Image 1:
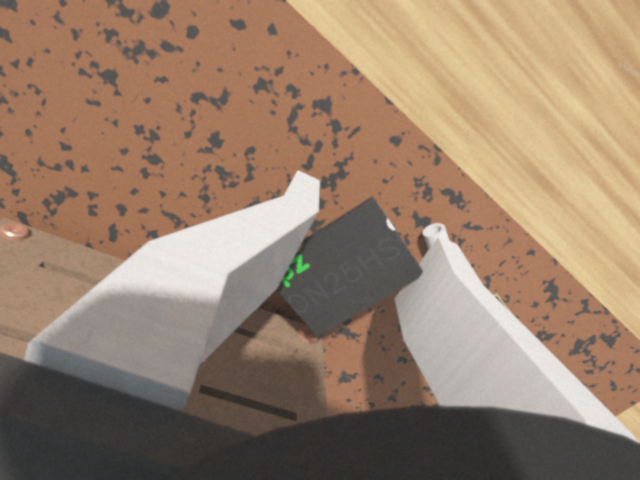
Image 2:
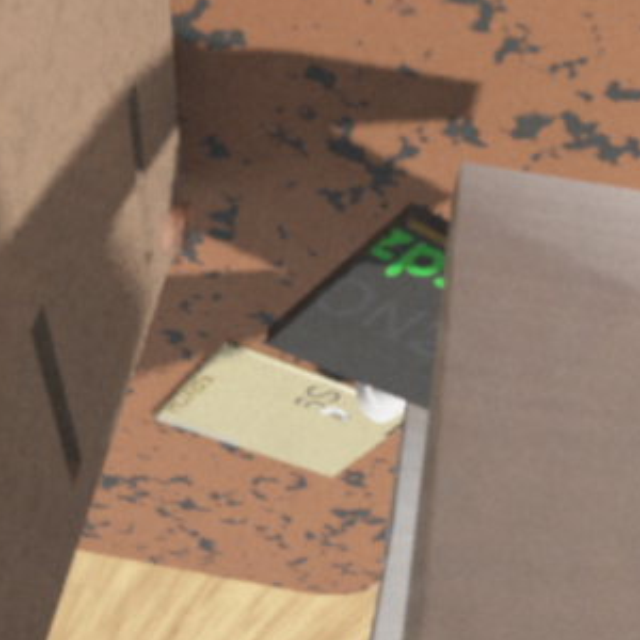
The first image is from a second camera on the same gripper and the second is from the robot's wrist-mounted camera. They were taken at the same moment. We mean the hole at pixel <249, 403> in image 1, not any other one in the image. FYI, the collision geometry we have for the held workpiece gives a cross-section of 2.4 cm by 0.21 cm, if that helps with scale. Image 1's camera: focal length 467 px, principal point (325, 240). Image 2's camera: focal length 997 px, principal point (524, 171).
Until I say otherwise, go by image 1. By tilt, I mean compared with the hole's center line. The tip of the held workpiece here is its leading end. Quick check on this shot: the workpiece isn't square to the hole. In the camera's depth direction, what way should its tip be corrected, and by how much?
Away from the camera, 11.4°
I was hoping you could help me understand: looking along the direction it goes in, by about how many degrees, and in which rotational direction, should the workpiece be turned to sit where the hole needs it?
2.7° counterclockwise
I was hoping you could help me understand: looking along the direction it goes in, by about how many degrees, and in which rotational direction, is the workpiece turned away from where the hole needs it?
2.7° clockwise
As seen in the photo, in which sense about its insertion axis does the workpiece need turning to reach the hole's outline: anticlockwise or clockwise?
anticlockwise
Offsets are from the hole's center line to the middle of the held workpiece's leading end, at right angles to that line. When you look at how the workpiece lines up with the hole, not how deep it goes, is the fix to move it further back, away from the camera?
No
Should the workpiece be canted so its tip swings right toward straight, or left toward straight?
Right
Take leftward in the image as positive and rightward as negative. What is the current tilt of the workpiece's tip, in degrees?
27.6°
